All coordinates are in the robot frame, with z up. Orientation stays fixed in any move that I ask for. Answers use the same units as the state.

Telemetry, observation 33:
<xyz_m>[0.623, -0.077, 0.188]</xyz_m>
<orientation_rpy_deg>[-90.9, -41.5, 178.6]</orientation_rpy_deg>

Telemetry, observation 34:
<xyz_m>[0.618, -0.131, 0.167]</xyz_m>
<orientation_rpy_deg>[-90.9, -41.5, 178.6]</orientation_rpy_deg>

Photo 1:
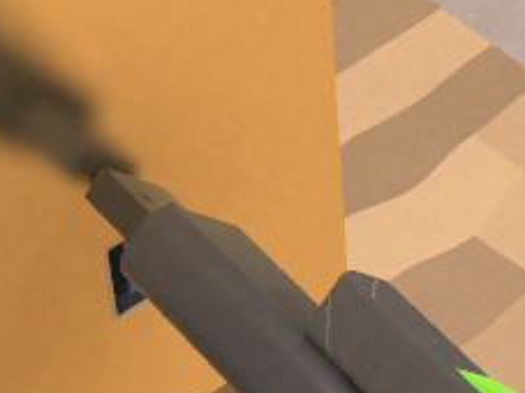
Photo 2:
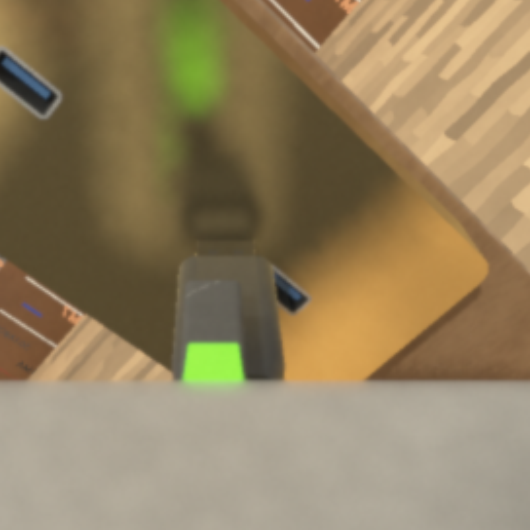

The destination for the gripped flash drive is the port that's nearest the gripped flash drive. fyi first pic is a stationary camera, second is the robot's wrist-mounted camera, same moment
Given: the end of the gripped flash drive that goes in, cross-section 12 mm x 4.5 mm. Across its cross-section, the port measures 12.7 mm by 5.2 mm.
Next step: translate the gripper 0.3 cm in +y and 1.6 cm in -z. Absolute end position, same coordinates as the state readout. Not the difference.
[0.618, -0.128, 0.151]
